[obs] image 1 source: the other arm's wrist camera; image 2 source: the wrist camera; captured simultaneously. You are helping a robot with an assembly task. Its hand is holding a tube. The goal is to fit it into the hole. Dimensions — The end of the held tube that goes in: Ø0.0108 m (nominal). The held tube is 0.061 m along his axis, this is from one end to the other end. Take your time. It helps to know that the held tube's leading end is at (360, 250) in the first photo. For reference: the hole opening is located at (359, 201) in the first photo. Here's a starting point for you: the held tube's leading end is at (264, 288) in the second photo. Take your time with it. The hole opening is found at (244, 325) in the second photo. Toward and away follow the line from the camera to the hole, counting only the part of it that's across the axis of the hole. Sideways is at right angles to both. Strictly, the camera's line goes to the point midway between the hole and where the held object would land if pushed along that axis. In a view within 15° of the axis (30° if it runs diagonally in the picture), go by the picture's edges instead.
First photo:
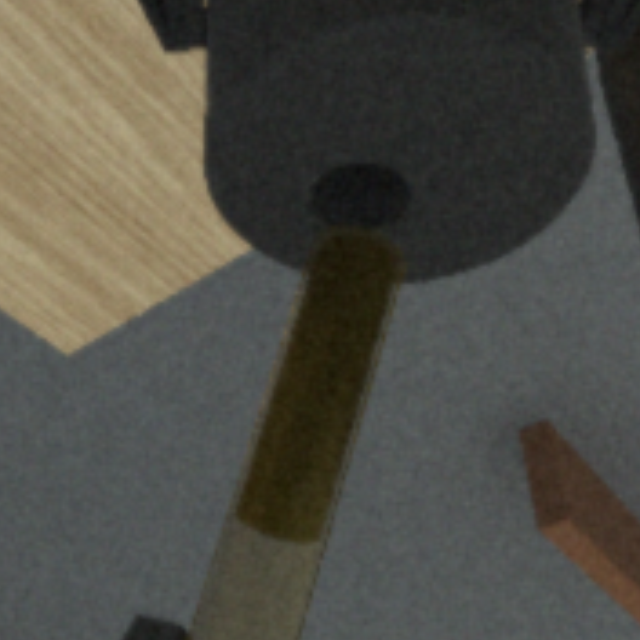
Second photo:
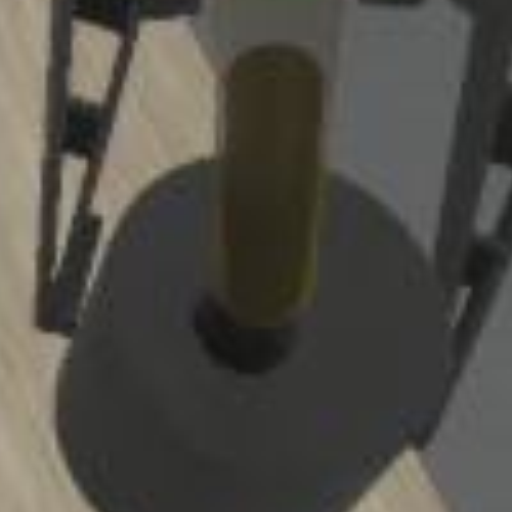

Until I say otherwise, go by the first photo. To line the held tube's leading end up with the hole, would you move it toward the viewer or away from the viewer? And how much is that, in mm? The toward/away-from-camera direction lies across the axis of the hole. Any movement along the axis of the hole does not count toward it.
away, 0.5 mm

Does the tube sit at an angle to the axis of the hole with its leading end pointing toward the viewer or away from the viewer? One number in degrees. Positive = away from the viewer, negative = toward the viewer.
-4

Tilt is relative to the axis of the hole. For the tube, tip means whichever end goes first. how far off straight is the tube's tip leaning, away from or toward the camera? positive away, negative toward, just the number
-4°

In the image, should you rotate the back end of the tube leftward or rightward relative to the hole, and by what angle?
Rightward, 17°

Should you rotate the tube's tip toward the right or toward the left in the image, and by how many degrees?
Toward the left, 17°
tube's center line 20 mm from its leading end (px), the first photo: (312, 409)
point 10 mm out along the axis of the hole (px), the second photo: (272, 277)
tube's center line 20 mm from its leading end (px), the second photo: (269, 177)
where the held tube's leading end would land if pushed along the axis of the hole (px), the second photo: (244, 322)
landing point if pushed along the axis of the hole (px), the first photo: (358, 199)

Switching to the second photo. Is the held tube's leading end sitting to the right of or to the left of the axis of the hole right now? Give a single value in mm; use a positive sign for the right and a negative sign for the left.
-0.2
